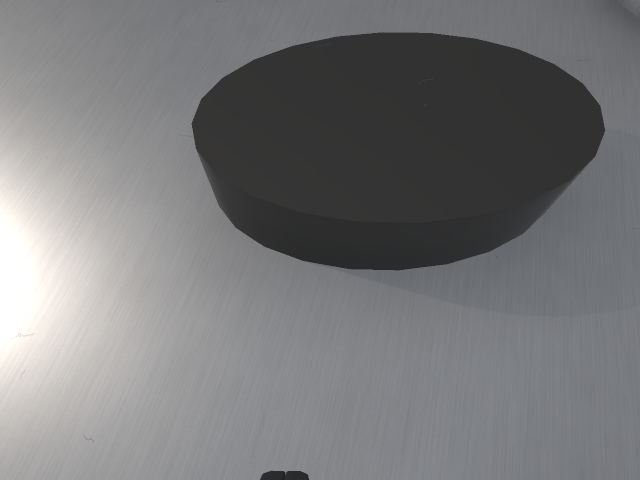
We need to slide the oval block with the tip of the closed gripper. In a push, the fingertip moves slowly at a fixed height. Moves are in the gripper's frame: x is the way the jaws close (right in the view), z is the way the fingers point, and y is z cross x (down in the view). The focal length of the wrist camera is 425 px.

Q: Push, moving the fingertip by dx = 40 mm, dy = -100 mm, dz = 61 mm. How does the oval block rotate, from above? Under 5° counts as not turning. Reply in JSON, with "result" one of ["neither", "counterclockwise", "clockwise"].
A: {"result": "neither"}

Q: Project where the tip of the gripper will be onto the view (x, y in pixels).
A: (397, 146)
